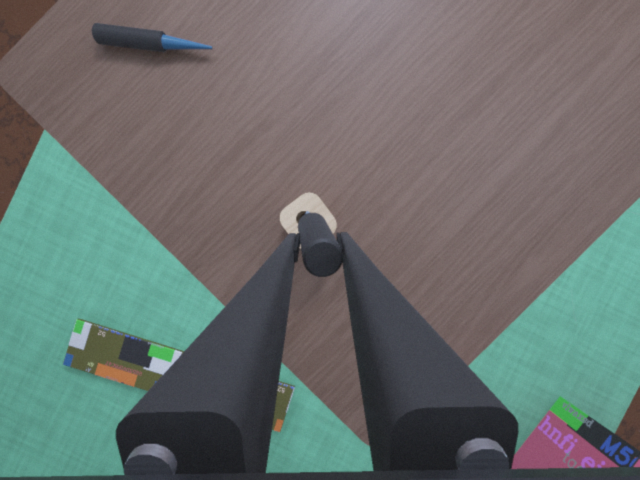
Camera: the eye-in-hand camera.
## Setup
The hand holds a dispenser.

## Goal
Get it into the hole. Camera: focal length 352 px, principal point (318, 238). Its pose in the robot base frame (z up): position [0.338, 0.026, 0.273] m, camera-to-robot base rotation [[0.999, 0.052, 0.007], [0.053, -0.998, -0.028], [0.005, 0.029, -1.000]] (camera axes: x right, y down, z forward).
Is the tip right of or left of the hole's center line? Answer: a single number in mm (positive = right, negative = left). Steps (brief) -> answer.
Tip at (307, 212), hole at (303, 218)
Gap along the axis ≈ 30.5 mm
Pushed straight in, it lands at (308, 214)
Its miss has a component of 4.8 px right
Scale that way ≈ 1.51 px/mm
Offset = 4.8 / 1.51 = 3.2 mm
So: 3.2
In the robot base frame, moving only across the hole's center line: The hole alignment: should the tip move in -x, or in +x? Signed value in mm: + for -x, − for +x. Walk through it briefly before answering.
Move right ≈ -3.2 mm, along [1.00, 0.05, 0.00]
Move down in the image ≈ 2.7 mm, along [0.05, -1.00, 0.00]
x: -3.2 × 1.0 + 2.7 × 0.05 = -3.1 mm
So: 3.1
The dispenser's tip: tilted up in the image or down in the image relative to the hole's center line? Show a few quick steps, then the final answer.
Tip at (307, 212)
50 mm back along its center line: (314, 233)
If it were straight, that would be at (304, 207)
The difference has a component of 25.9 px down in the image
At about 2.3 px/mm, that's 25.9 / 2.3 = 11.3 mm
Its back end leans asin(11.3 / 50) = 13° that way, so its tip points up in the image
So: up
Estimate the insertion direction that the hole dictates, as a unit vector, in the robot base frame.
[0.00, 0.00, -1.00]
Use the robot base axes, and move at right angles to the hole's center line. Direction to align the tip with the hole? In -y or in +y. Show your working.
Move right ≈ -3.2 mm, along [1.00, 0.05, 0.00]
Move down in the image ≈ 2.7 mm, along [0.05, -1.00, 0.00]
y: -3.2 × 0.05 + 2.7 × -1.0 = -2.9 mm
So: -y
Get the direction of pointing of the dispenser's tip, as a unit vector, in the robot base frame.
[-0.10, 0.22, -0.97]
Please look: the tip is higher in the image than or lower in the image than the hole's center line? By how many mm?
higher, 2.7 mm
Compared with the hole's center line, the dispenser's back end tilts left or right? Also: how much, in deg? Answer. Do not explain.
right, 5 degrees
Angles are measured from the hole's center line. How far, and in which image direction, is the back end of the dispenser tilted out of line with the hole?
5° to the right
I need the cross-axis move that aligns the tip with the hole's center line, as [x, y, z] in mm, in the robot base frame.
[-3.0, -2.9, 0.0]
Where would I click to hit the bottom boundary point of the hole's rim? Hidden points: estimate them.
(303, 226)
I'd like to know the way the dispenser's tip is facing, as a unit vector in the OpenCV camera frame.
[-0.09, -0.25, 0.96]
